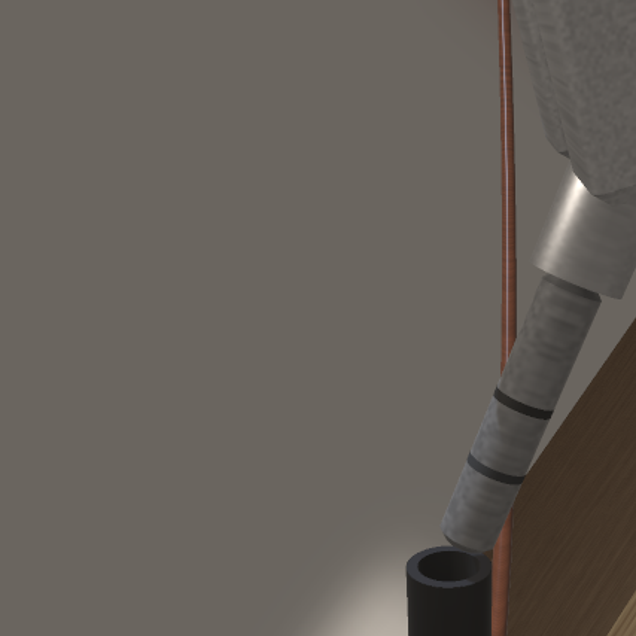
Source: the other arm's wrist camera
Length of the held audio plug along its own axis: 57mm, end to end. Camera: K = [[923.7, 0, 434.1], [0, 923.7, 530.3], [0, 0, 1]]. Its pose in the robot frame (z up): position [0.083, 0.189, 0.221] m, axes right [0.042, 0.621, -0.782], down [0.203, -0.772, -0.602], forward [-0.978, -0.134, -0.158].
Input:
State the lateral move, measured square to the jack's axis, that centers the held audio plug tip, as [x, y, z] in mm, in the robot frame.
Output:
[-0.2, -1.1, 1.3]
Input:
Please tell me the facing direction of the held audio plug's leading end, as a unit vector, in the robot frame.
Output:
[-0.21, -0.93, -0.30]
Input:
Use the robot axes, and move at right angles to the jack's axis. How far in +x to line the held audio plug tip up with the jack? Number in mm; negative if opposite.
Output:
-0.2
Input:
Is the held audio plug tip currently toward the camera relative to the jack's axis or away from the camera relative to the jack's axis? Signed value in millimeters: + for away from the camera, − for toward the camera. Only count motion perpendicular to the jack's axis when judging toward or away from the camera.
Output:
-0.1
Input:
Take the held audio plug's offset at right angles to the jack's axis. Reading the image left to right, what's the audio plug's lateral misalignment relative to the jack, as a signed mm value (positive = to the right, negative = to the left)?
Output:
+1.7 mm
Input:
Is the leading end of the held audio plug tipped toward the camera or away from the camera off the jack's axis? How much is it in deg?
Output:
Toward, 4°
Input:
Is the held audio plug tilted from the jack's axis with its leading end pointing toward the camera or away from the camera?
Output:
Toward
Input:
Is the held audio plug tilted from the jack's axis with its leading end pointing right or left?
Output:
Left
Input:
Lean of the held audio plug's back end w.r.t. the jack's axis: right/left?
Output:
Right
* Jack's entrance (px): [449, 566]
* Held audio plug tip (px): [464, 542]
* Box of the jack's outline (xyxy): [417, 551, 480, 581]
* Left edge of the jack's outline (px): [417, 566]
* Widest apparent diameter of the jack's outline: 63 px
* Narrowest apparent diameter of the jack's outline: 31 px
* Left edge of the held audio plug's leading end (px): [445, 536]
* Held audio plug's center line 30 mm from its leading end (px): [575, 279]
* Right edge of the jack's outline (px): [480, 565]
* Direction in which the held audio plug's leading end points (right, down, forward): [-0.35, 0.86, 0.38]
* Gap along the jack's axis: 2.9 mm
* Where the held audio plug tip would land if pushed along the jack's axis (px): [464, 566]
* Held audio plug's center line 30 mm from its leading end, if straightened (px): [462, 262]
